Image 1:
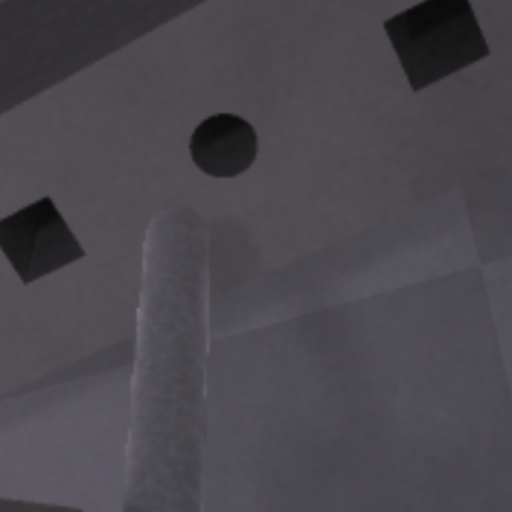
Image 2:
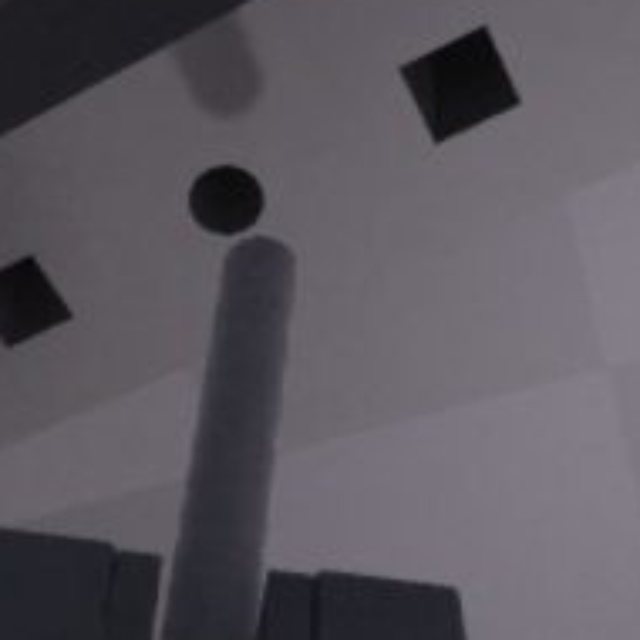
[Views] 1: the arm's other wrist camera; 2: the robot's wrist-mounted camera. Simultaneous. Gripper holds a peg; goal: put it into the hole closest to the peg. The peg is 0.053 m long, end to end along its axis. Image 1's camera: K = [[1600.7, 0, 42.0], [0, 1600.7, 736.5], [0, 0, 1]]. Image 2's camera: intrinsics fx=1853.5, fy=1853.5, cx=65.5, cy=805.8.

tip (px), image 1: [178, 237]
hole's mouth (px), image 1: [223, 146]
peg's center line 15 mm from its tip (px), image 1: [170, 361]
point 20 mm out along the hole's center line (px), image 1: [211, 293]
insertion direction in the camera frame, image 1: [0.12, -0.73, 0.67]
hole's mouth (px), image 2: [226, 200]
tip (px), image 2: [260, 270]
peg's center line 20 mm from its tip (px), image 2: [232, 465]
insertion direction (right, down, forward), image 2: [0.12, -0.73, 0.67]
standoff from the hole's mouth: 10.7 mm
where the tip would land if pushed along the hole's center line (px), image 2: [268, 182]
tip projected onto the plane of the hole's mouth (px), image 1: [186, 162]
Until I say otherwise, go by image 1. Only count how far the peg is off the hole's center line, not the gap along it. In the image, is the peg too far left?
Yes
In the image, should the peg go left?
No
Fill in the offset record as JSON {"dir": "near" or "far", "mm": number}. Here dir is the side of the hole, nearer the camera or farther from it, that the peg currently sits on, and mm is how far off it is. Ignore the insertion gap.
{"dir": "far", "mm": 1.5}
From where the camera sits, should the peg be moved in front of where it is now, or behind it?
in front
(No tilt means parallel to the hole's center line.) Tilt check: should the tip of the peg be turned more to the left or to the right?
right
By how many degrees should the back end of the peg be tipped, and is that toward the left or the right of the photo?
1.7°, toward the left.
